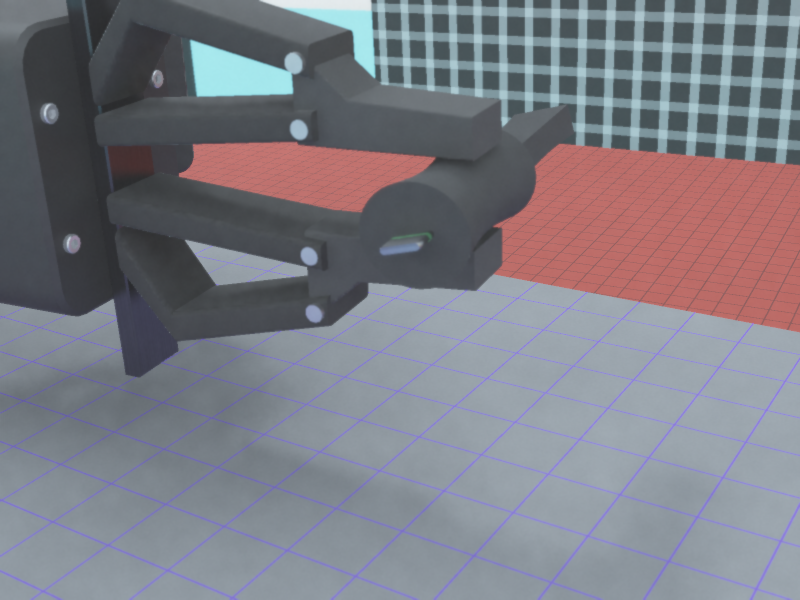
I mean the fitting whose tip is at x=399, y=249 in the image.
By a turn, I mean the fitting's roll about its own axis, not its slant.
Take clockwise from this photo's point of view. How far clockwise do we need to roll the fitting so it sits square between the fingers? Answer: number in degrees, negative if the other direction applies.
14

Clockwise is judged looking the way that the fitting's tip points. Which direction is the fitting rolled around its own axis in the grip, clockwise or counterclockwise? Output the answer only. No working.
clockwise
